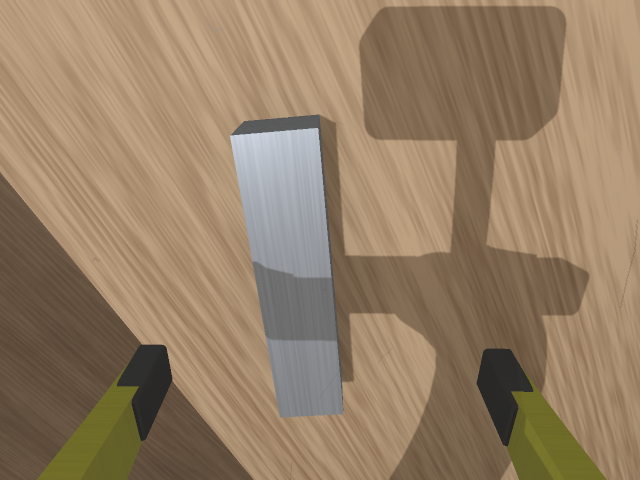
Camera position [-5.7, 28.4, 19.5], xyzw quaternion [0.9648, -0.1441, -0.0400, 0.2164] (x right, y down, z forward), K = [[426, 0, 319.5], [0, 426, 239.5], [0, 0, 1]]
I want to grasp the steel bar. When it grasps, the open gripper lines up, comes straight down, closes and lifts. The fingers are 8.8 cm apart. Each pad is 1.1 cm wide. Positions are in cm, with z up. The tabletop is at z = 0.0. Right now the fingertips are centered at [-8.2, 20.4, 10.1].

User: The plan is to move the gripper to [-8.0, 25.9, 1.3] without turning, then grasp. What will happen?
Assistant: It swings in the fingers, since they grip too far from its center of mass.

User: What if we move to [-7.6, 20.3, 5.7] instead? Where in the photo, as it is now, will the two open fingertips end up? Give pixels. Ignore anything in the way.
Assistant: [224, 279] and [458, 282]

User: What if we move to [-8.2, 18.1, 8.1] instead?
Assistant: [217, 373] and [470, 376]
